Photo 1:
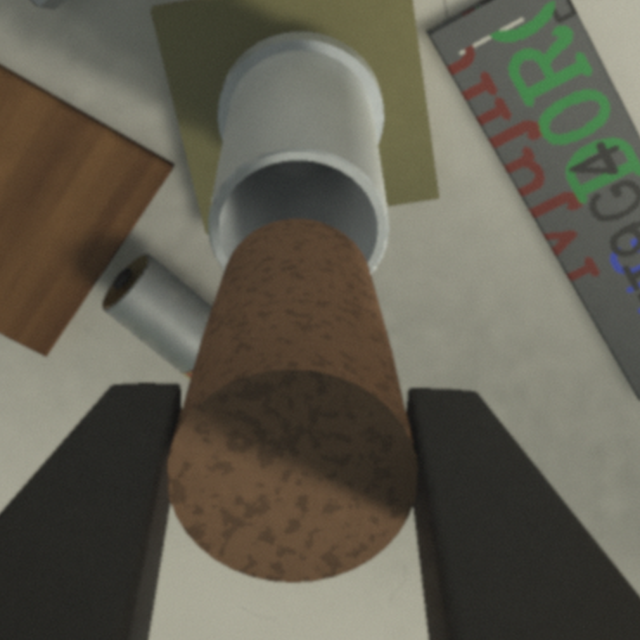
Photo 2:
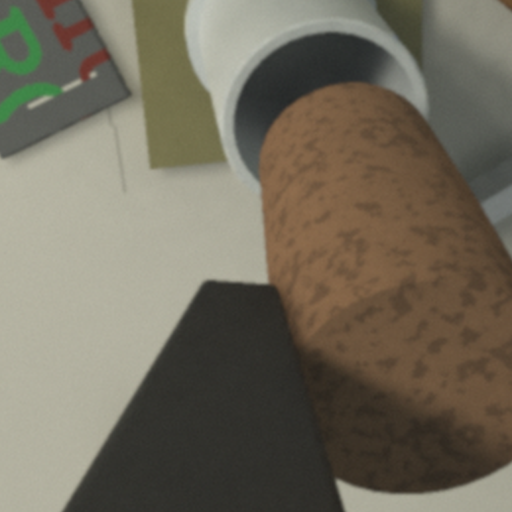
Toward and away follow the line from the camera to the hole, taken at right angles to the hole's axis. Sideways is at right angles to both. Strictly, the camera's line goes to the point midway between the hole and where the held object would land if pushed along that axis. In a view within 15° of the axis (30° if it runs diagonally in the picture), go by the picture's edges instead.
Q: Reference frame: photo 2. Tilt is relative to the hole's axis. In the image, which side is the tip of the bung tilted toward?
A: Right

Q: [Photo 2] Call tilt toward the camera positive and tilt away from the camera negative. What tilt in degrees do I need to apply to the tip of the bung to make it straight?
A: -6°
